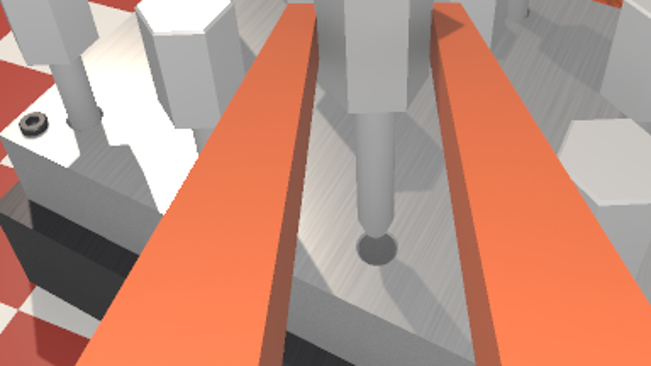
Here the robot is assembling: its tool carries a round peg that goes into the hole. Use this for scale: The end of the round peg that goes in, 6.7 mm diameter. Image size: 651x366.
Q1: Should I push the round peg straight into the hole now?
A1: Yes. It's lined up and straight, so push it straight in.
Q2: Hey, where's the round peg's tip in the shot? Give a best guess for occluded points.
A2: [375, 228]
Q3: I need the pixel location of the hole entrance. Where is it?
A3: [377, 247]
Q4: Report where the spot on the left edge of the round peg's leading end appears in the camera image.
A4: [364, 228]
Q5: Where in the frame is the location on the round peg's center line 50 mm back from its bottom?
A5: [374, 30]
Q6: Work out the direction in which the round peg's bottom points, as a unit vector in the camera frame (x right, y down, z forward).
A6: [0.02, 0.76, 0.65]
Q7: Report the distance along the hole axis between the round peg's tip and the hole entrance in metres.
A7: 0.0062 m
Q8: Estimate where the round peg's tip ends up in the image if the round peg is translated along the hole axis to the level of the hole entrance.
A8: [375, 247]
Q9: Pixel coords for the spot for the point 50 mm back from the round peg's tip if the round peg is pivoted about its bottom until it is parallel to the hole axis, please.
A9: [374, 30]
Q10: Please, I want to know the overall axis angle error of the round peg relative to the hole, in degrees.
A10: 0 degrees
